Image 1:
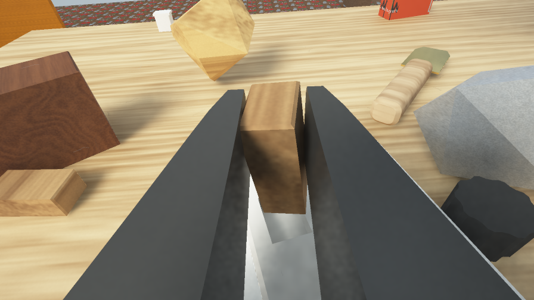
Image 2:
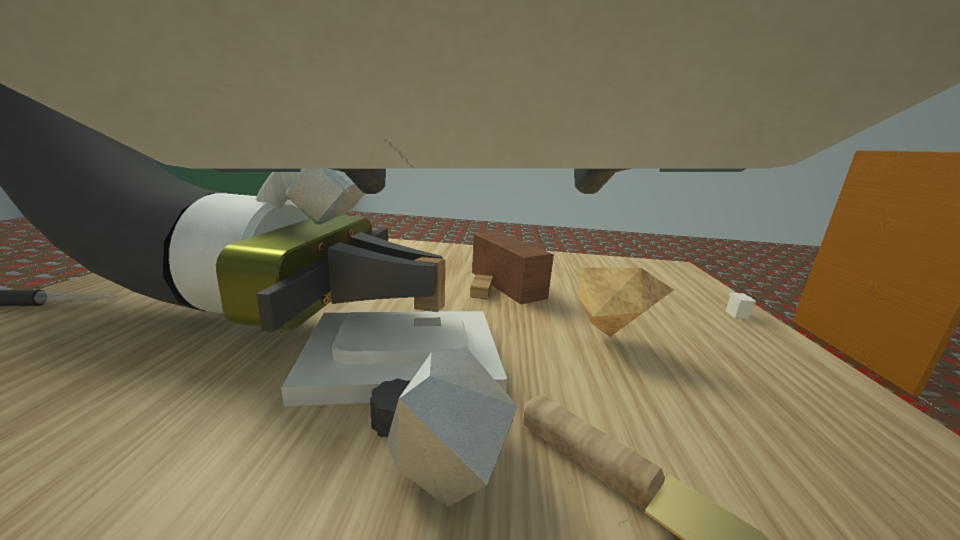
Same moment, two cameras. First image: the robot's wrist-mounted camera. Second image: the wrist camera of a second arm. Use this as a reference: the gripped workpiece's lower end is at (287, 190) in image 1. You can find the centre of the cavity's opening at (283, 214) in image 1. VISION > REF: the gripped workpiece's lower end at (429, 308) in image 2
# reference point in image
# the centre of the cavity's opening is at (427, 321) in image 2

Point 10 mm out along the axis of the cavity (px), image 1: (283, 192)
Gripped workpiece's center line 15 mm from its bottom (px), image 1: (279, 152)
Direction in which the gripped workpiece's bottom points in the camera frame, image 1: [0.17, 0.69, 0.70]
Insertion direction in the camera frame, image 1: [0.05, 0.74, 0.68]
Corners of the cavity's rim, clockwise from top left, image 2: (414, 317), (440, 317), (441, 326), (413, 326)
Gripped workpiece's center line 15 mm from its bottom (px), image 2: (429, 283)
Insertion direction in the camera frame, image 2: [-0.06, 0.94, 0.32]
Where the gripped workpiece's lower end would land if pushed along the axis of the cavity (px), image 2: (429, 322)
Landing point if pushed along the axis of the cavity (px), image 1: (287, 210)
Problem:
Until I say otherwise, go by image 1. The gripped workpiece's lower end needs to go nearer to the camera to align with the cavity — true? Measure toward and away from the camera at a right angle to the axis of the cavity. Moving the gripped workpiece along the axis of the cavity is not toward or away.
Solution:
Yes
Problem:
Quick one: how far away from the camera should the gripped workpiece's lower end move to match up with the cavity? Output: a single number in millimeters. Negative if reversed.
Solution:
-1.4
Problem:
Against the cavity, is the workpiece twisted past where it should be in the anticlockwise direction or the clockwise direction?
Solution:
clockwise
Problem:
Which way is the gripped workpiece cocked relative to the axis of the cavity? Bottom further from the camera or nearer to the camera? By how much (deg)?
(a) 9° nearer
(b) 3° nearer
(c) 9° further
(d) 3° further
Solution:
d
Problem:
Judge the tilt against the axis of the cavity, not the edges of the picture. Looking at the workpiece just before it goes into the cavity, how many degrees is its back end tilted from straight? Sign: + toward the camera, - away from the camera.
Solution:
+3°
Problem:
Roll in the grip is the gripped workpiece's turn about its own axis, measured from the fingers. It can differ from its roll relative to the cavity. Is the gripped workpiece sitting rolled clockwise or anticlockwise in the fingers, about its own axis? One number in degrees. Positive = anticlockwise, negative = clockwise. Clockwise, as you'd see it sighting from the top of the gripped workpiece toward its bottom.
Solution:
-8
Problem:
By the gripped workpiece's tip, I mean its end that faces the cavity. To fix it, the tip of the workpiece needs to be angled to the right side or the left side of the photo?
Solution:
It needs to be angled to the left side.
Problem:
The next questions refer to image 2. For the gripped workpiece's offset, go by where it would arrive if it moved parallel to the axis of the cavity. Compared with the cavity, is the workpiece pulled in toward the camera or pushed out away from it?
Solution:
Pulled in
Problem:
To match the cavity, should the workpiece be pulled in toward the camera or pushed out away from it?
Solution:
Pushed out
